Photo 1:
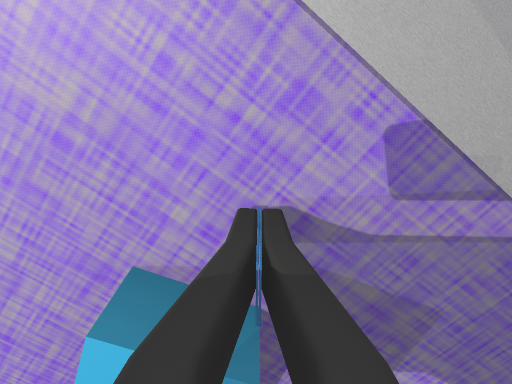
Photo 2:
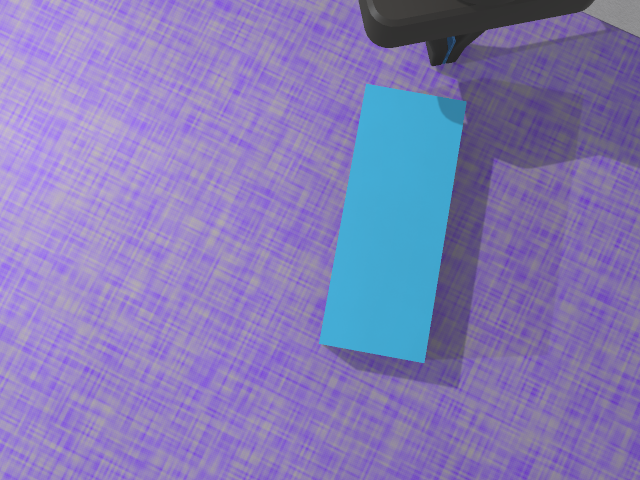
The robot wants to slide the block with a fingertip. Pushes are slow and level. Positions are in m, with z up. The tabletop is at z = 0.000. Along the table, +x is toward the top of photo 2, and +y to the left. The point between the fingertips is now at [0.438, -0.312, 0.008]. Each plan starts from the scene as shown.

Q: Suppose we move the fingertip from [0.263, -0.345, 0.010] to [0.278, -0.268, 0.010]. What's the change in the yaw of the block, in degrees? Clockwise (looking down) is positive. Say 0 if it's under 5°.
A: 27

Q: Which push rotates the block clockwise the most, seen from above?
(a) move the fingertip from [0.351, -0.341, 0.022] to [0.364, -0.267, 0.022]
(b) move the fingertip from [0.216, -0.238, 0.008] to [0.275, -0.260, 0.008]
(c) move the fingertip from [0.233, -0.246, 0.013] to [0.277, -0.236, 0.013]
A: (c)

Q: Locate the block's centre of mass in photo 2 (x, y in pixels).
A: [391, 224]

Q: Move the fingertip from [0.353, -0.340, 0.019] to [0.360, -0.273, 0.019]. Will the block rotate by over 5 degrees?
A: Yes

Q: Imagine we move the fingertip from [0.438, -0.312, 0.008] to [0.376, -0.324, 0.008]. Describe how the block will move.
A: It slides, and turns clockwise by about 10° (seen from above).

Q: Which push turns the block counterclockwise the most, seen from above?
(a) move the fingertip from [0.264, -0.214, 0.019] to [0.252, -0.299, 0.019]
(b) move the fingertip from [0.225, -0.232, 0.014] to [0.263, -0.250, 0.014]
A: (a)
